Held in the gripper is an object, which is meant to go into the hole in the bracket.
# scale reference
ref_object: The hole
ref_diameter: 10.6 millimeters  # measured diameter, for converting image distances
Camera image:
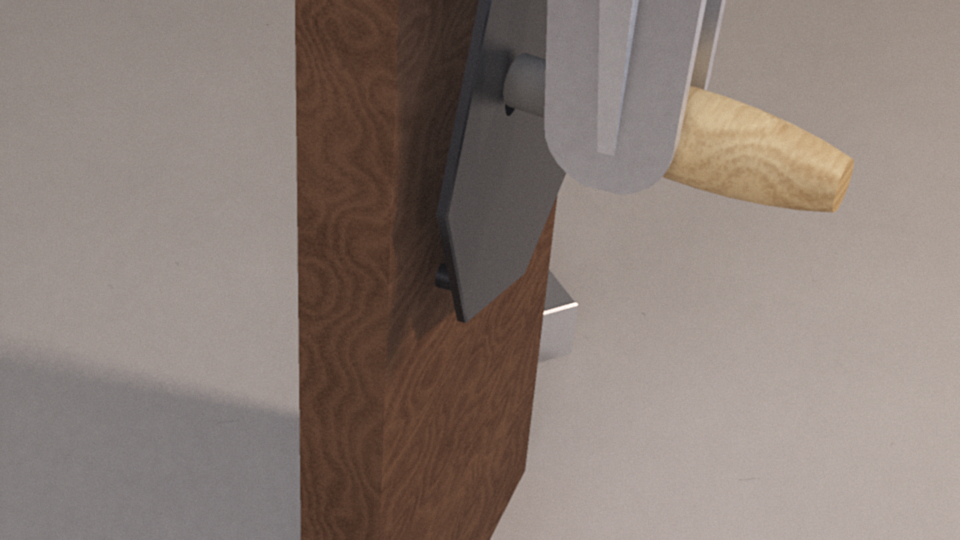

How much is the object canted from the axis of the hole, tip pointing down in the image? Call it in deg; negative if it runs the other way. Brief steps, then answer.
Tip at [515, 79]
50 mm back along its center line: [771, 162]
If it were straight, that would be at [782, 149]
The difference has a component of 15.5 px down in the image
At about 5.79 px/mm, that's 15.5 / 5.79 = 2.7 mm
Its rear end leans asin(2.7 / 50) = 3° that way, so its tip points up in the image
So: -3
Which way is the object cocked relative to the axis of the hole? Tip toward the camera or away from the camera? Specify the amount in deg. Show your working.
If it were straight, the object would be seen about 76° from end-on
It's seen about 68° from end-on
Its rear end leans 76 - 68 = 8° toward the camera, so its tip points away from the camera
So: away, 8°
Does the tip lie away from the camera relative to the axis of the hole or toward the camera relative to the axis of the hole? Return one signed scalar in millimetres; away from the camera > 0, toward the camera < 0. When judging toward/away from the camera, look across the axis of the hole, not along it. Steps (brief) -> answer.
Tip at [515, 79], hole at [515, 88]
Gap along the axis ≈ 0.8 mm
Pushed straight in, it lands at [511, 78]
Its miss has a component of 6.2 px toward the camera
Scale that way ≈ 1.36 px/mm
Offset = 6.2 / 1.36 = 4.6 mm
So: -4.6
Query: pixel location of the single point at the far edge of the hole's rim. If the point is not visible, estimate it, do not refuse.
[522, 90]
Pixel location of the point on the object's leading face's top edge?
[523, 53]
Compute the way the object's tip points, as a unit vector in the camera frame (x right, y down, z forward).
[-0.87, -0.33, 0.36]
